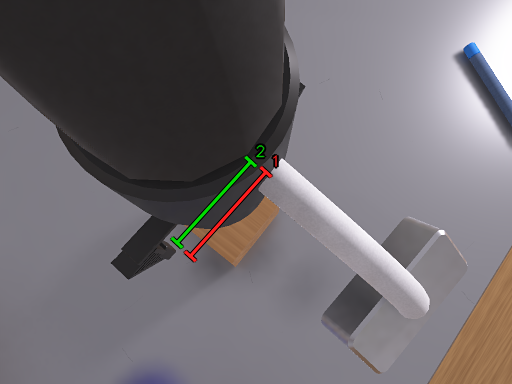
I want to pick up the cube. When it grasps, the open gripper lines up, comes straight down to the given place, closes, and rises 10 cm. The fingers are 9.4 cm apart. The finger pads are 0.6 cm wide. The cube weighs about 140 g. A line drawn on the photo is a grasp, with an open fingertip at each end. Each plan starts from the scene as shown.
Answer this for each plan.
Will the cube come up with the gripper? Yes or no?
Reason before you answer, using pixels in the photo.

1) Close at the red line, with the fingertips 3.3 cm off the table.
Open fingertips: [190, 256] and [265, 171]
Way in: clear.
The fingers overlap it by 2.8 cm from their tips.
Width at the pads: 6.1 cm
Once gripped, the pads press on it head-on.
Weight: about 140 g
Center of mass: [228, 213], 0.2 cm horizontally from the middle of where it's gripped
The pads can hold that.
Answer: Yes

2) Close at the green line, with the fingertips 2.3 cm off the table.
Open fingertips: [177, 242] and [250, 161]
Way in: clear.
The fingers overlap it by 3.9 cm from their tips.
Width at the pads: 6.1 cm
Once gripped, the pads press on it head-on.
Weight: about 140 g
Center of mass: [228, 213], 1.7 cm horizontally from the middle of where it's gripped
The pads can hold that.
Answer: Yes
